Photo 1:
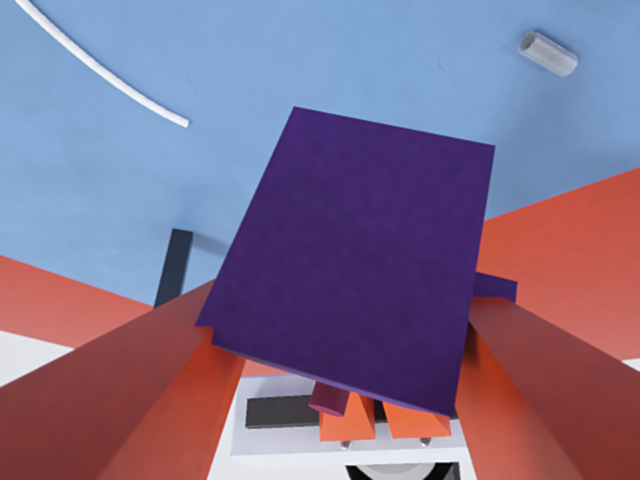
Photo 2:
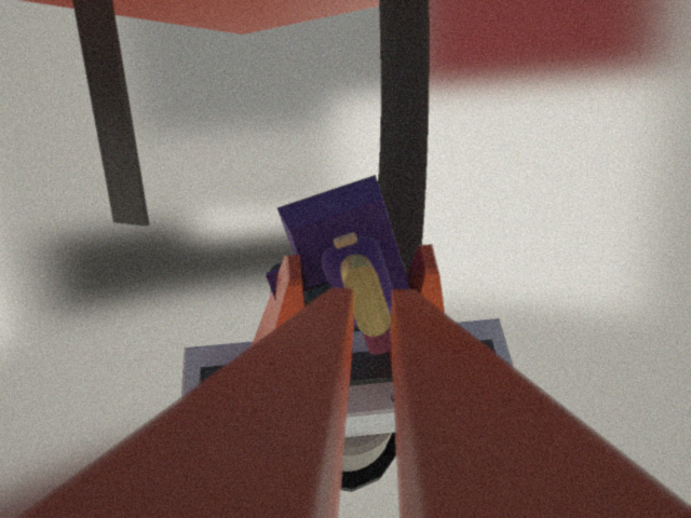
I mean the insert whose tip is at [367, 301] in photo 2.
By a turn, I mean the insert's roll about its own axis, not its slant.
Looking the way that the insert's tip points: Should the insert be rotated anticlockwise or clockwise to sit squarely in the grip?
Anticlockwise
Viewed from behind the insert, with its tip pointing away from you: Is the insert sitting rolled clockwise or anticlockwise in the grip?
Clockwise
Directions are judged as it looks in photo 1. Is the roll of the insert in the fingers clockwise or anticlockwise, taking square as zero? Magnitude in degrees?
15 deg clockwise
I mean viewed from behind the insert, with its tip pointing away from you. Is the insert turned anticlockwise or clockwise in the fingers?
Clockwise
